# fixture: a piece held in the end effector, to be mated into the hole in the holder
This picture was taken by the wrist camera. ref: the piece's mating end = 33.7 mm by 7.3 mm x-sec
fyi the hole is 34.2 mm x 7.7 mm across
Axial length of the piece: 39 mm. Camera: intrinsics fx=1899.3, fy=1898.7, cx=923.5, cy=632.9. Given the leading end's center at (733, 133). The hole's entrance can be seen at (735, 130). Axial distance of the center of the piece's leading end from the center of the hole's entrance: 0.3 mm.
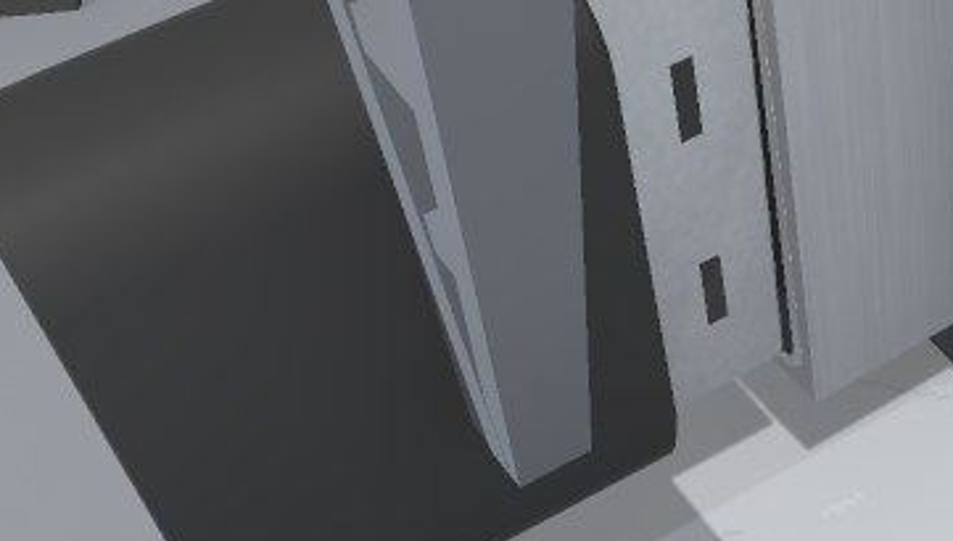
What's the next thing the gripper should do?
It's lined up and straight, so guide it straight in.
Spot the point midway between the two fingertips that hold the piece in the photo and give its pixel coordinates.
(453, 334)
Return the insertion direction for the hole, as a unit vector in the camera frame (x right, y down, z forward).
[0.80, -0.51, 0.33]
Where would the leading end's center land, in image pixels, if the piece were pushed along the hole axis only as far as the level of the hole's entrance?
(737, 131)
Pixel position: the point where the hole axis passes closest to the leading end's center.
(731, 132)
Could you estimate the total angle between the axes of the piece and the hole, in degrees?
2°
